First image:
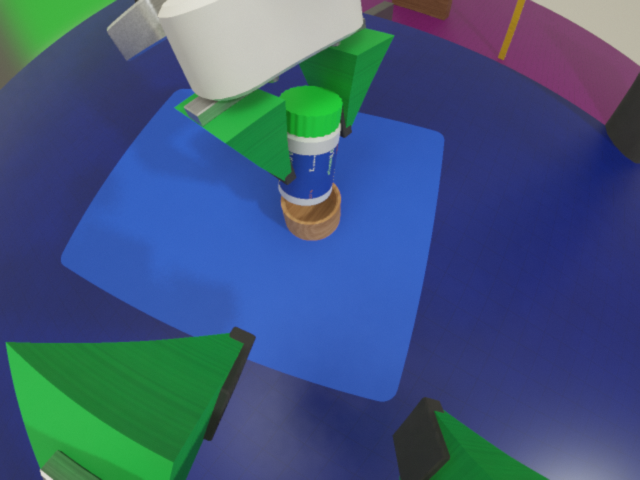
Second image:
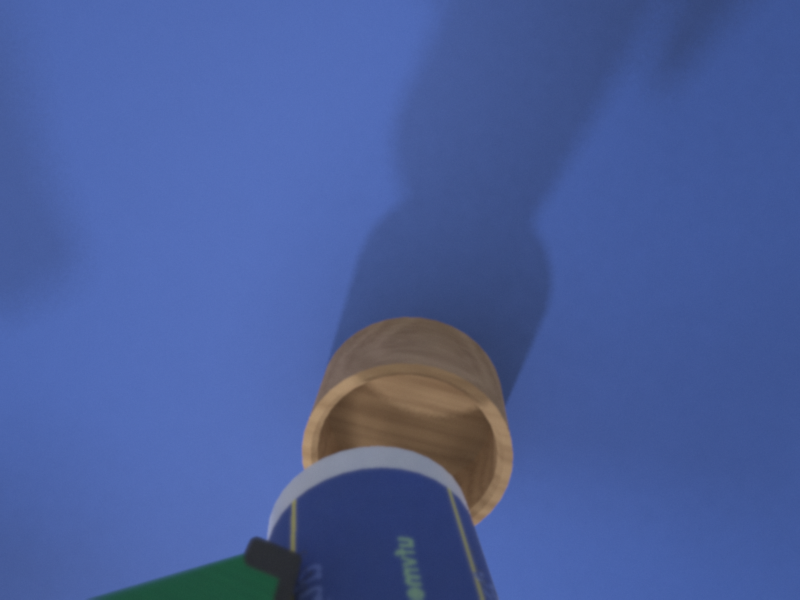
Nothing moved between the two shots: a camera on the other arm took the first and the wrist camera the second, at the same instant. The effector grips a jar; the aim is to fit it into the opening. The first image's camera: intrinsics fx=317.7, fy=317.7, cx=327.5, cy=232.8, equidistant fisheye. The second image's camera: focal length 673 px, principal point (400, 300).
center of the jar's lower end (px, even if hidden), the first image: (305, 187)
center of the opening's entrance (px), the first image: (310, 198)
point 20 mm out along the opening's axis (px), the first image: (308, 180)
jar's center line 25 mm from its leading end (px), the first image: (306, 155)
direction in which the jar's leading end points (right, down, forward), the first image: [-0.09, 0.59, 0.80]
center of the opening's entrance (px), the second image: (406, 459)
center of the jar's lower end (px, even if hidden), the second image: (368, 521)
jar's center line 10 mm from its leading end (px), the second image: (374, 568)
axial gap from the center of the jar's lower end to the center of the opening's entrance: 18.8 mm
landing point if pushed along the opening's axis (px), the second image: (378, 457)
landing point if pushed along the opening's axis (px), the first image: (307, 204)
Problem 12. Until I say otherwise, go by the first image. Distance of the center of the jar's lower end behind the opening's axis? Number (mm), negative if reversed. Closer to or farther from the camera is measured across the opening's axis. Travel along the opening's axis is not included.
-4.7
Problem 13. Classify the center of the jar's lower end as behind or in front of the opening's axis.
in front
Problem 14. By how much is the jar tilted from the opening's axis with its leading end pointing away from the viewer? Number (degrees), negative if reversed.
-8
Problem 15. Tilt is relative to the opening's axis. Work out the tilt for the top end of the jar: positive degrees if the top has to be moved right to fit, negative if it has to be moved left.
-7°
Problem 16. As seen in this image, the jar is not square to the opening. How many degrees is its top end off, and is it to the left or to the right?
7 degrees, to the right
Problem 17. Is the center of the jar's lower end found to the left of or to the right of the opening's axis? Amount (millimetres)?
2.7 mm left
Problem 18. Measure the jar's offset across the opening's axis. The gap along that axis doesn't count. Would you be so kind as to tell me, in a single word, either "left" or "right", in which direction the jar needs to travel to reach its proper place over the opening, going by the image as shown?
right
